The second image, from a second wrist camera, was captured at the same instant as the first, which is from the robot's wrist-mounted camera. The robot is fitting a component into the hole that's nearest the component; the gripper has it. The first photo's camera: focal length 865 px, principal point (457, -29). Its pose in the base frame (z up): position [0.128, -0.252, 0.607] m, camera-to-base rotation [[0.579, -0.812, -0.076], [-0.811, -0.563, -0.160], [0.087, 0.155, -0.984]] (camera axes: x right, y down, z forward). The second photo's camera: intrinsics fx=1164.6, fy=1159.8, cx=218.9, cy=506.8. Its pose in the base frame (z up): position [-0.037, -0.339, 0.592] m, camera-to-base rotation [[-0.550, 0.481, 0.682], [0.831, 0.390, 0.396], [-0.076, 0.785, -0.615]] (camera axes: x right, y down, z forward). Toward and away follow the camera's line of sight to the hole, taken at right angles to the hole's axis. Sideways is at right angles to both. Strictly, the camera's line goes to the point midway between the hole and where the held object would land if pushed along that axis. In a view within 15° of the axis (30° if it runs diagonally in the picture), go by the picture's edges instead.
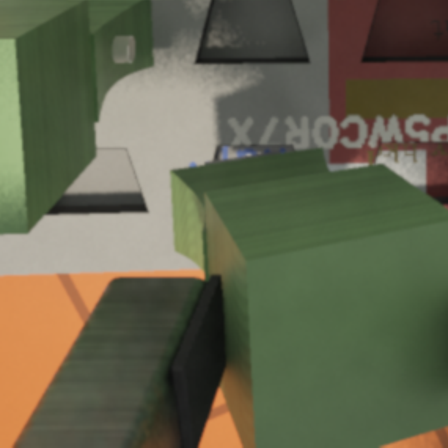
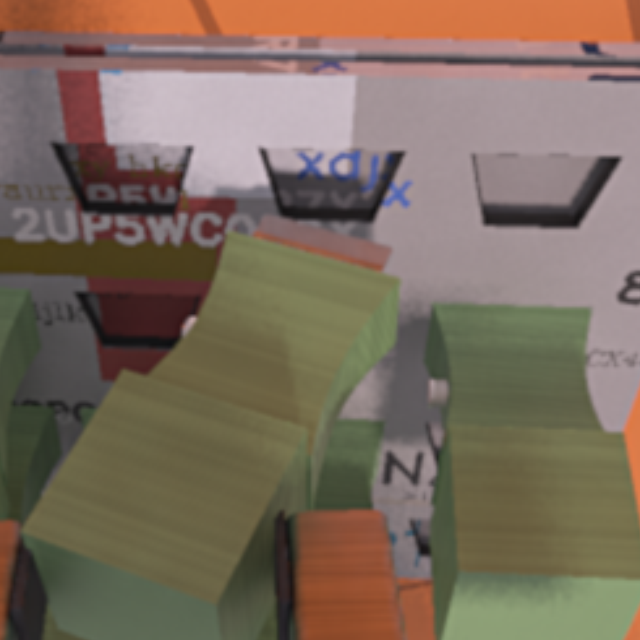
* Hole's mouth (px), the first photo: (255, 177)
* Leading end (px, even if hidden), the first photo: (243, 187)
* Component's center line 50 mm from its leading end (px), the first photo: (318, 286)
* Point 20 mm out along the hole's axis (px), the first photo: (239, 220)
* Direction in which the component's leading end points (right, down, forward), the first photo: [-0.43, -0.05, 0.90]
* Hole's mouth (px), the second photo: (329, 186)
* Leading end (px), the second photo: (329, 258)
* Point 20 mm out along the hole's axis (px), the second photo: (327, 268)
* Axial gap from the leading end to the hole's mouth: 13 mm
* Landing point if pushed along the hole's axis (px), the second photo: (330, 205)
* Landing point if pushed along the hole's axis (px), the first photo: (253, 161)
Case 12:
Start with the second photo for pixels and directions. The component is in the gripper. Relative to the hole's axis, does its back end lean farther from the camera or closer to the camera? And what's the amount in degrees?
Farther, 5.3°
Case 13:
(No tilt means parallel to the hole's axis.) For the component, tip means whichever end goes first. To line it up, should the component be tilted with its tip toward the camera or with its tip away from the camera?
Tilt it 5.3° with its tip away from the camera.
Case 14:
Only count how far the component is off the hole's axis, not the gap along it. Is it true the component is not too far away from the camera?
No
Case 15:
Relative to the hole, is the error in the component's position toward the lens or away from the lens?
Away from the lens
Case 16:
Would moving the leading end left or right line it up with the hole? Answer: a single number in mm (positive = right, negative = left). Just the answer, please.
0
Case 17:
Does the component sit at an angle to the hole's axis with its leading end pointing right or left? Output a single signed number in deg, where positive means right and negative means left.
20.6
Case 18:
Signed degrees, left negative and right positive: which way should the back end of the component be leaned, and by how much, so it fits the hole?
+20.6°
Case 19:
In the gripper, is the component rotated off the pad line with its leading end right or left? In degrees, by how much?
Right, 25.5°
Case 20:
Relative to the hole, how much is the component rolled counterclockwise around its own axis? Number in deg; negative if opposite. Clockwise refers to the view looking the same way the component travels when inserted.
1.1
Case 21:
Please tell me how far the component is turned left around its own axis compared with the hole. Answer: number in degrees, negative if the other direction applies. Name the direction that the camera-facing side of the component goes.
1.1
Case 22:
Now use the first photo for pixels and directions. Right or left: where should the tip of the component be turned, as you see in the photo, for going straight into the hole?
right
